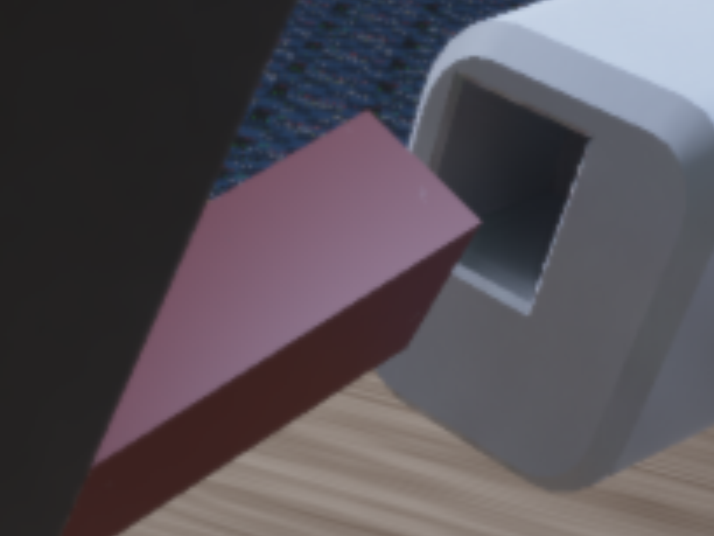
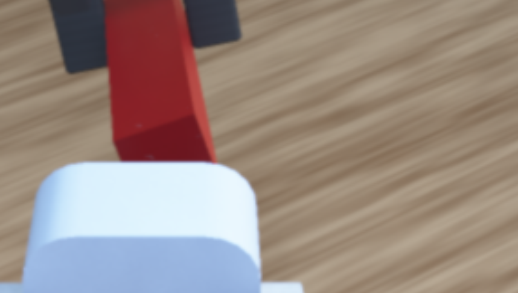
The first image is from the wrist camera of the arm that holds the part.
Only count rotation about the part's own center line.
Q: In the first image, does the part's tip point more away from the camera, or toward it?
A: away
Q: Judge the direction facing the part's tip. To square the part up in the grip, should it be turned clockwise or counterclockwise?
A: clockwise
